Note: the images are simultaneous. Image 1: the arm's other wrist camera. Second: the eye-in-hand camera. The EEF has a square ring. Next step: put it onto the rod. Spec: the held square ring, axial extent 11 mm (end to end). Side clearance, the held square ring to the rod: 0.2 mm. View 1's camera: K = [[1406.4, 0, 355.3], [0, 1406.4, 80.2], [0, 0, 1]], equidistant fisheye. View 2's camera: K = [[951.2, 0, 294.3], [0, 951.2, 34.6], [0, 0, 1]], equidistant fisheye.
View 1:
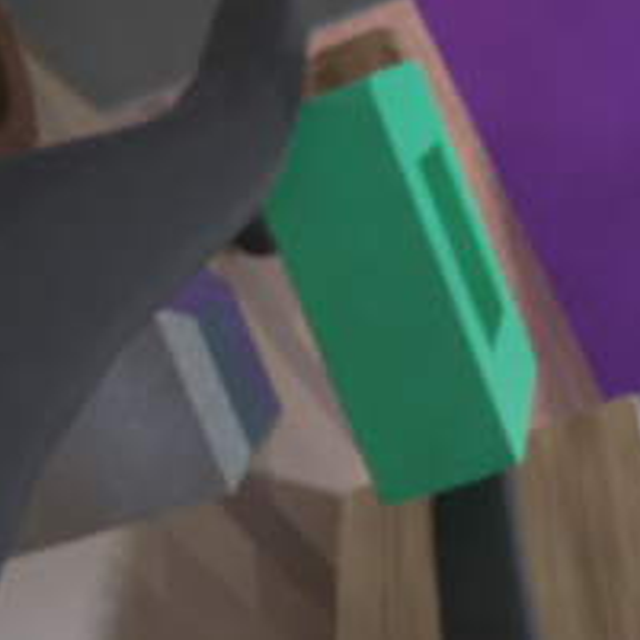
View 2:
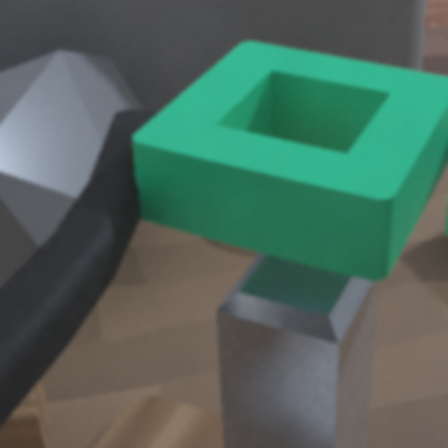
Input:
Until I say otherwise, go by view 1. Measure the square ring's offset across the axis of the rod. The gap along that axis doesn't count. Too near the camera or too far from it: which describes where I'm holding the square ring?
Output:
Too far from it.
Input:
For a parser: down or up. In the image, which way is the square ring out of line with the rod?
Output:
up
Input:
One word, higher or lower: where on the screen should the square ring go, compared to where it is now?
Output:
lower
